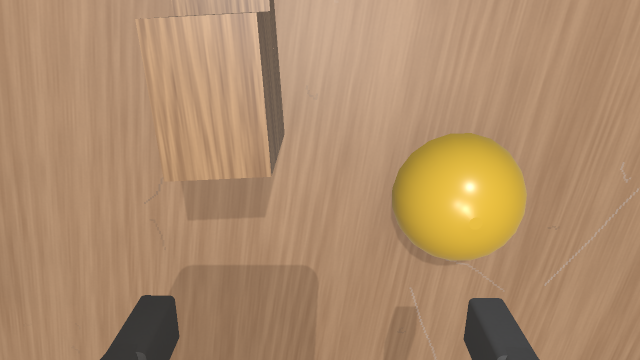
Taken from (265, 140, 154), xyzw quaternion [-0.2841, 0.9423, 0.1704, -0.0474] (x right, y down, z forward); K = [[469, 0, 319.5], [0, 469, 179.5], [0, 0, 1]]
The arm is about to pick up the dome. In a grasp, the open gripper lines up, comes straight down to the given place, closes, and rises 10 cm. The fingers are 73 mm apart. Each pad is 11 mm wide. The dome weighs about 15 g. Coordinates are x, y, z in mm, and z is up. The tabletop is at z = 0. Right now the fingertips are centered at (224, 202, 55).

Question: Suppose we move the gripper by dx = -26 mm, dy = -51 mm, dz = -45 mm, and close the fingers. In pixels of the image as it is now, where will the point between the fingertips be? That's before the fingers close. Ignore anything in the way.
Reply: (477, 158)

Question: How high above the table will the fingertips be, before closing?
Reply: 10 mm

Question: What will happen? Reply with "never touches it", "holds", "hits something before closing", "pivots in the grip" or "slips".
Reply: slips

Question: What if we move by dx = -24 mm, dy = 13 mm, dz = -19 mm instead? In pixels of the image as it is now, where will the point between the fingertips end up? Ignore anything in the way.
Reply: (363, 344)

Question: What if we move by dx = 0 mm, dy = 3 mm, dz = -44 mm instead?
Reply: (316, 245)

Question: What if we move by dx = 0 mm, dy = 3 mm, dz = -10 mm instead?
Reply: (315, 302)
